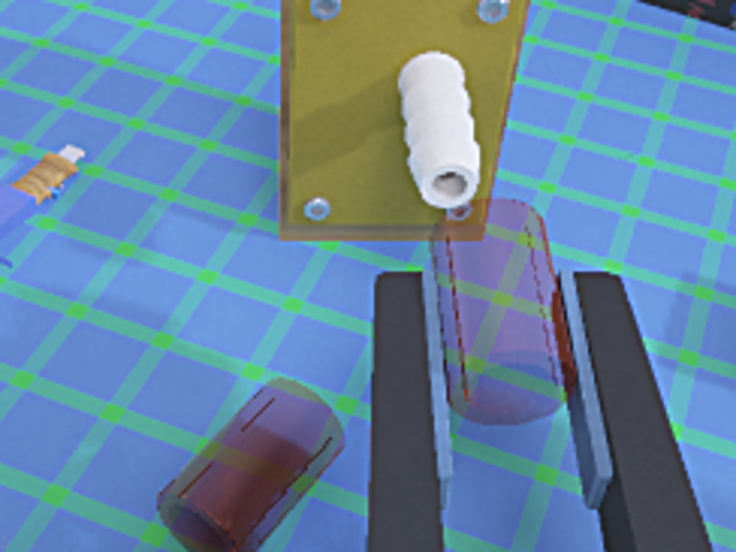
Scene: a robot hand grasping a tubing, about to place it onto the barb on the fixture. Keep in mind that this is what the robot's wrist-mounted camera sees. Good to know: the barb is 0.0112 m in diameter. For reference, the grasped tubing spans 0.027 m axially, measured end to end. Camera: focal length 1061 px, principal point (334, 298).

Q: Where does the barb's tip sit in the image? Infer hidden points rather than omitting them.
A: (448, 186)
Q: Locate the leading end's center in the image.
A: (487, 237)
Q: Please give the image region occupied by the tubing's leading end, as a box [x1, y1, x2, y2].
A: [429, 195, 546, 275]
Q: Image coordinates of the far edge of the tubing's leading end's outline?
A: (493, 274)
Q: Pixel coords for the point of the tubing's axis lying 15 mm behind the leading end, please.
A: (499, 319)
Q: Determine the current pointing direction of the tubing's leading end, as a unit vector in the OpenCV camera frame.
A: [-0.02, -0.77, 0.64]
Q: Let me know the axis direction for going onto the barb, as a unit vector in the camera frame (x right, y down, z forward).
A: [-0.04, -0.73, 0.68]
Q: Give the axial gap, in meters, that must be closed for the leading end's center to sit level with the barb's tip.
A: 0.0142 m
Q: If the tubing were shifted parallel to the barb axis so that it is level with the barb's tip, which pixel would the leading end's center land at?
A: (474, 172)
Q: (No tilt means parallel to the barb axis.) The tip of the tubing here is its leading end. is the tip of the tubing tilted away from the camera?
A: no
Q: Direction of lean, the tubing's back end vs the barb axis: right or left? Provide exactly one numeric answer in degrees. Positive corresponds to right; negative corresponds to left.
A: -2
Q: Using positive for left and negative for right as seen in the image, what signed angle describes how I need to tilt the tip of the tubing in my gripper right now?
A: 2°
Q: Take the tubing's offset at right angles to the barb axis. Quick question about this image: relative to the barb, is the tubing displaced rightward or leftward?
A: It's displaced rightward.
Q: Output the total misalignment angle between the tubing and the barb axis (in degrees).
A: 3
